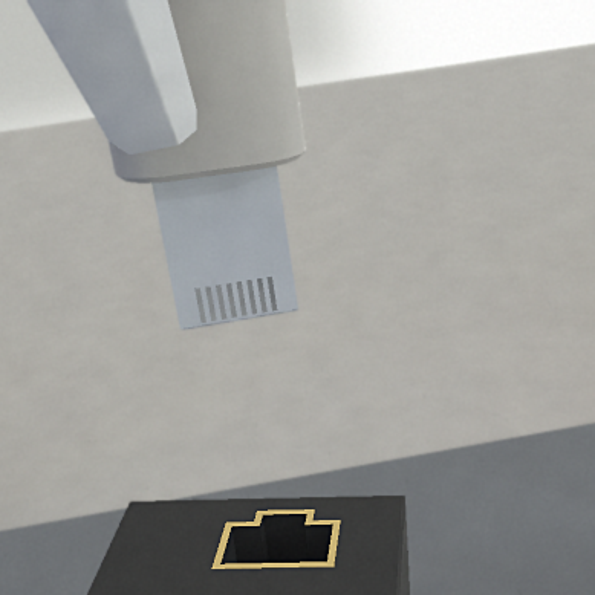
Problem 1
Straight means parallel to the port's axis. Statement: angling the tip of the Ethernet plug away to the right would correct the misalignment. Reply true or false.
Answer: false
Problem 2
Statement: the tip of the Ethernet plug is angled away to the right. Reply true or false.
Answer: true
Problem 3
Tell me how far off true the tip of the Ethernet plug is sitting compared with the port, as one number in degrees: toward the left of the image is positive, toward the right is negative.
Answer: -2°
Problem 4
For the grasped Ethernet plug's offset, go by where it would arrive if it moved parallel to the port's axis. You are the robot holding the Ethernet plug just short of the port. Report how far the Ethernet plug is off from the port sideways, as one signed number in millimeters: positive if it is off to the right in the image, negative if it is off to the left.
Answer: -1.2 mm
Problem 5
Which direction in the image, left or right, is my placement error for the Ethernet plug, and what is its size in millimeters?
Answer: Left, 1.2 mm
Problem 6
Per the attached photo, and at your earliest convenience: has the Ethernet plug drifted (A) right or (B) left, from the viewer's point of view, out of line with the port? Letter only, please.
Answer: B
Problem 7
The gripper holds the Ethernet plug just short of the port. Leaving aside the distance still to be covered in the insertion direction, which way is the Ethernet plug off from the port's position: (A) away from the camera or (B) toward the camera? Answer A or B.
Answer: A
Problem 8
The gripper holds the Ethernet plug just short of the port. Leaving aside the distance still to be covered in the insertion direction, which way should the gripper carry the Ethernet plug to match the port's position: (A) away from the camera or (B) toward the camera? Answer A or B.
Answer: B
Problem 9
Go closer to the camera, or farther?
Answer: Closer.
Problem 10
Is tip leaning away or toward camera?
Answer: toward
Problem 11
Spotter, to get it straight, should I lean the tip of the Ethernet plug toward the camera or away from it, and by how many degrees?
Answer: Away from the camera, 7°
